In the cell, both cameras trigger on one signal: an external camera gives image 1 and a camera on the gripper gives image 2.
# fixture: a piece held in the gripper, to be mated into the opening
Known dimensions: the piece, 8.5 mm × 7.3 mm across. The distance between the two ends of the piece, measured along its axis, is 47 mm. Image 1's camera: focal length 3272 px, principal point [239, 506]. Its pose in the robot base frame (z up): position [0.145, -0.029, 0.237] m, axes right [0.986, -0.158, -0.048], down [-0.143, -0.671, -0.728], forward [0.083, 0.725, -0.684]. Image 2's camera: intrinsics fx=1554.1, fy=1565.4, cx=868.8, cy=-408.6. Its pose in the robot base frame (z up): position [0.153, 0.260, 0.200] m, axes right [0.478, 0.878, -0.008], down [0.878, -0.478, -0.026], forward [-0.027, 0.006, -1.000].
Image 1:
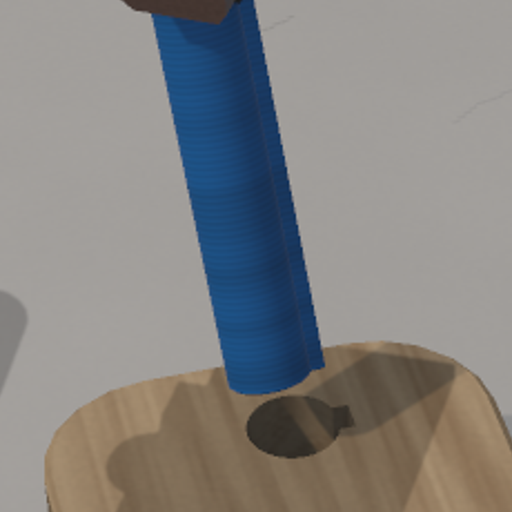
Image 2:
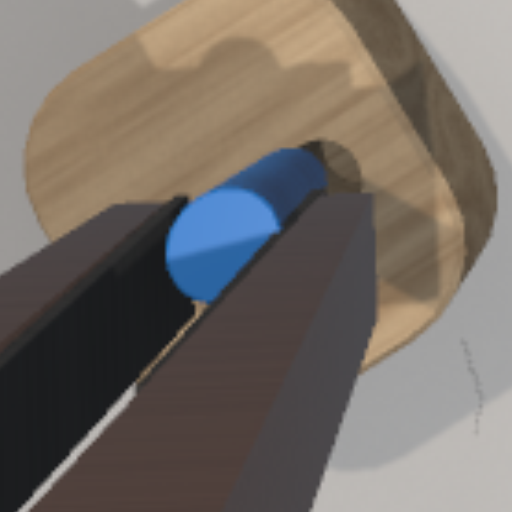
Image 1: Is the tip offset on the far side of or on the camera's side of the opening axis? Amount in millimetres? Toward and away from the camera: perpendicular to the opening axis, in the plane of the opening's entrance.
Camera's side, 0.4 mm
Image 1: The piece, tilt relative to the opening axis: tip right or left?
Right
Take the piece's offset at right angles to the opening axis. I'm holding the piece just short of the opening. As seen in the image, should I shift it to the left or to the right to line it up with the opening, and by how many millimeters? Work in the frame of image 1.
To the right, 1.8 mm
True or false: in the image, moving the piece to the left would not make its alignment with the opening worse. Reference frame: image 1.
False
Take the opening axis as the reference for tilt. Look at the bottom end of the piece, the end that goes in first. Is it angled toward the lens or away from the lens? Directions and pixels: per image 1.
toward
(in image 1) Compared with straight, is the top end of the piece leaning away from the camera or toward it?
Away
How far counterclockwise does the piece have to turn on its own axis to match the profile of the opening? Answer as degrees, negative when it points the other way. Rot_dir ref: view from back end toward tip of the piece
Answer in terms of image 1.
-2
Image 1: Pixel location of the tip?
[270, 378]
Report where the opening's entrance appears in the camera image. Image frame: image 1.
[293, 426]
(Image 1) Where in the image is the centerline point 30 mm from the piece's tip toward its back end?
[203, 49]
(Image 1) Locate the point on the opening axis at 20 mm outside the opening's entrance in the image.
[284, 249]
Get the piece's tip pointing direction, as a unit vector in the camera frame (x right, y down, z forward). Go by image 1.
[0.19, 0.90, 0.39]
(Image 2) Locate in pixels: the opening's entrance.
[320, 182]
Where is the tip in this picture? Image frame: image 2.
[286, 188]
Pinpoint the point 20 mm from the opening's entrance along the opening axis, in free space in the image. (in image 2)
[237, 263]
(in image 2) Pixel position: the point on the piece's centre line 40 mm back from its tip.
[236, 234]
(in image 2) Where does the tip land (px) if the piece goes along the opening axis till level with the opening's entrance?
[310, 166]
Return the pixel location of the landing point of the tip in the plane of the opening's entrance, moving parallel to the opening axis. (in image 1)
[272, 430]
